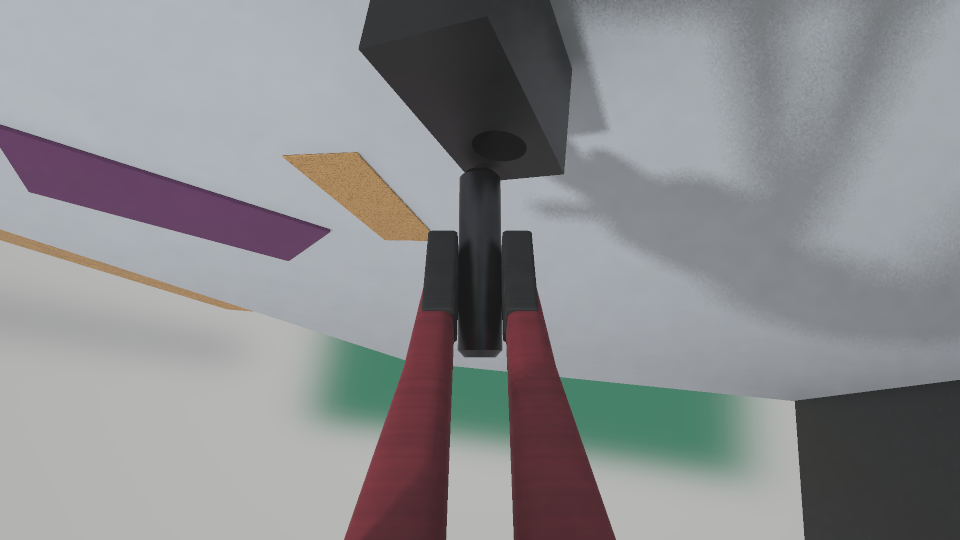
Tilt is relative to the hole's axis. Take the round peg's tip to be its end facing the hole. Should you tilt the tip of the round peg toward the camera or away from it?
away
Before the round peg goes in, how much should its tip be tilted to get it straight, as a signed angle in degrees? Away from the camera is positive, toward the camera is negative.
+4.4°
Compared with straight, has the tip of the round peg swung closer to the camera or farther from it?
closer
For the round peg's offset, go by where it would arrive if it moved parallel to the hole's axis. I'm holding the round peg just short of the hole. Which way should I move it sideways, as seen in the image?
Right.
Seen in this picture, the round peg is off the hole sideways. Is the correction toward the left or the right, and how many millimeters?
Toward the right, 4.9 mm
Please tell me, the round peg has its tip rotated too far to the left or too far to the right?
Too far to the left.
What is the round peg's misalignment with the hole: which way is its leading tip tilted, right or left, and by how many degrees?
Left, 7.1 degrees
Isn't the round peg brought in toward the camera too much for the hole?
No
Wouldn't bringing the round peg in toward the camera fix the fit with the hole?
Yes
